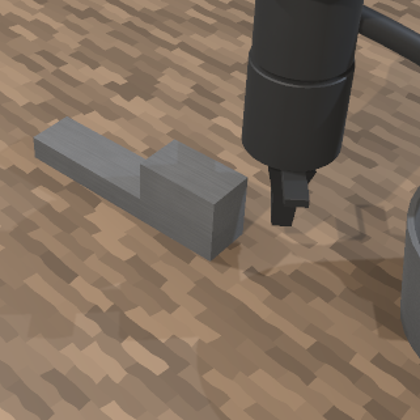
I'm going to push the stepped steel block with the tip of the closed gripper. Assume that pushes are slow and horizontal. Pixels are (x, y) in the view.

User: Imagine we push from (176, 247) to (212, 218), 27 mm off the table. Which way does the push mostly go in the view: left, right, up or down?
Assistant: right

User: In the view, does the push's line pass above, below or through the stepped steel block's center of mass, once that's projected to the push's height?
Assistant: Below it

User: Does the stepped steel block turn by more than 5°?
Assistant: Yes.
